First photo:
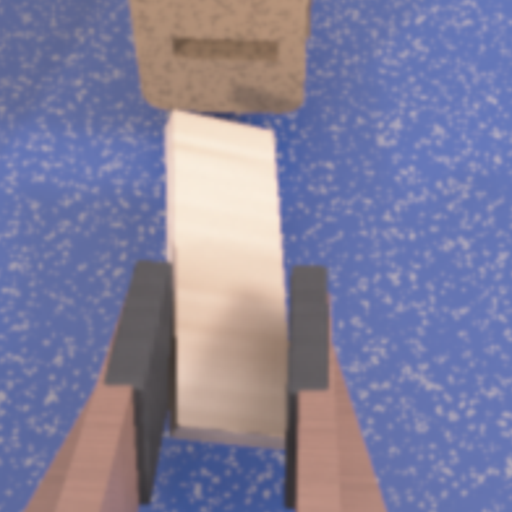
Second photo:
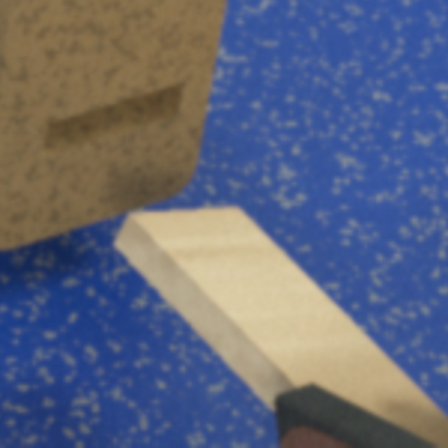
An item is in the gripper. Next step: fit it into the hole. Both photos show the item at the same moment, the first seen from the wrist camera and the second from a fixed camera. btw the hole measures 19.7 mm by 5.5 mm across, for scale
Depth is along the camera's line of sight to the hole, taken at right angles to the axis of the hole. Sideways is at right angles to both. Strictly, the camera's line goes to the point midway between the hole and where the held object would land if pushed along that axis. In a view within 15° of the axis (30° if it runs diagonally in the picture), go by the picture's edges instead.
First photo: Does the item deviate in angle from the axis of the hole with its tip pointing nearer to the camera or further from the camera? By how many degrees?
Further, 1°
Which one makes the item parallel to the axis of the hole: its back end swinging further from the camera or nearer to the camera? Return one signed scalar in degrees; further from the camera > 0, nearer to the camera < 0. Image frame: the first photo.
1
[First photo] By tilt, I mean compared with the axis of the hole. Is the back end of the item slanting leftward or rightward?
It slants rightward.
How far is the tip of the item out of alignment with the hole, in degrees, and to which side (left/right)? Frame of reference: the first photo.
5 degrees, left
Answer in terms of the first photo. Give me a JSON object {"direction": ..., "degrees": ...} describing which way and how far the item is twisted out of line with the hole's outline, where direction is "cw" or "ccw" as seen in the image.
{"direction": "cw", "degrees": 21}
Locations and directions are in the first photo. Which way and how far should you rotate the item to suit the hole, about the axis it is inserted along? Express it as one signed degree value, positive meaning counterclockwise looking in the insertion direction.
+21°
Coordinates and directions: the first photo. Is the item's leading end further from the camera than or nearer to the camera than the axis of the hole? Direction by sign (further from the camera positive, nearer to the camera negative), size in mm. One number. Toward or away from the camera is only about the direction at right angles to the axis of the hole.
3.8
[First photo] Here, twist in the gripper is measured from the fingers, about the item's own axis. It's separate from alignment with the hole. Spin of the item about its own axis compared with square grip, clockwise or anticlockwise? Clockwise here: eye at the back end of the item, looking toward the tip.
Clockwise
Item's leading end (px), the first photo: (219, 128)
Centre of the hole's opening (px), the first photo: (225, 49)
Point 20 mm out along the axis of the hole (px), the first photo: (219, 132)
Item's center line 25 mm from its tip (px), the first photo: (224, 239)
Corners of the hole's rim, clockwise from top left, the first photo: (171, 37), (278, 41), (278, 62), (173, 58)
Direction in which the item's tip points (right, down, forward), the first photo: [-0.08, -0.85, 0.53]
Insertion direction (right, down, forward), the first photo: [0.01, -0.85, 0.53]
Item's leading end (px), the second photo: (175, 224)
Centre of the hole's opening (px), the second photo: (113, 119)
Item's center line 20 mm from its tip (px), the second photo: (277, 329)
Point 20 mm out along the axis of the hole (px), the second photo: (199, 223)
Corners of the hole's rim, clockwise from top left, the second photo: (47, 123), (183, 82), (177, 115), (42, 156)
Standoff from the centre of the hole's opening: 15.9 mm
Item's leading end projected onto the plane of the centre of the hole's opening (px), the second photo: (108, 142)
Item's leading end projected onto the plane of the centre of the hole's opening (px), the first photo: (224, 63)
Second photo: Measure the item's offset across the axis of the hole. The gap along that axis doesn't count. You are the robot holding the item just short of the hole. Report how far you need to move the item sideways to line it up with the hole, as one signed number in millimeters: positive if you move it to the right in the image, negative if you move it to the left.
+2.3 mm
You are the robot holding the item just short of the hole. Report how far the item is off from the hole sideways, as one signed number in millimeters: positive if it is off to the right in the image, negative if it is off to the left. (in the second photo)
-2.3 mm
